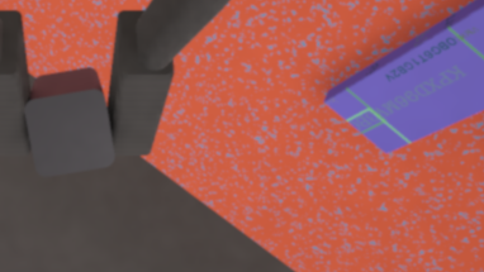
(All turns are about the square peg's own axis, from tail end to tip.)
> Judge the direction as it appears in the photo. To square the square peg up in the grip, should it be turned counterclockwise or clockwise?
clockwise
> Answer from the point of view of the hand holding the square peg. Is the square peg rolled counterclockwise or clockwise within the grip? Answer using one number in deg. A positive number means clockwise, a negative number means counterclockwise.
-9.7
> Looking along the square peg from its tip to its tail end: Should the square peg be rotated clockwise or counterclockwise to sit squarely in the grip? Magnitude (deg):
counterclockwise, 9.7°
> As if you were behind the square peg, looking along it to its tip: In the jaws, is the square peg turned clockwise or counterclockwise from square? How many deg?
counterclockwise, 9.7°
